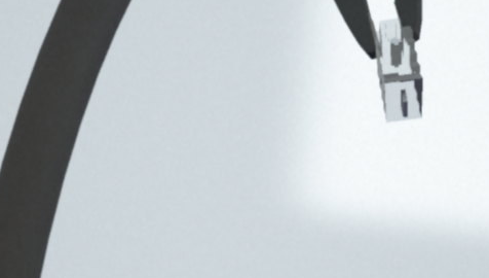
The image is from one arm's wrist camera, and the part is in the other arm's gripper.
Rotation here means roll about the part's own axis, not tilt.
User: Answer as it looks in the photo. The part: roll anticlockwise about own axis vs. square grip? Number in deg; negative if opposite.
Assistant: -19
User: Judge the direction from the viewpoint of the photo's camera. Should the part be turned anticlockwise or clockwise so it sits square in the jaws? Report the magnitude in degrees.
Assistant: 19 deg anticlockwise
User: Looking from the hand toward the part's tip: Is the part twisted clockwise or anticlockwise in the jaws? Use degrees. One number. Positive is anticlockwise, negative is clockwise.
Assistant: 19
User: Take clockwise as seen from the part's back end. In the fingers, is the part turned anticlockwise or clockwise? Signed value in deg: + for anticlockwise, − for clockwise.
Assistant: 19
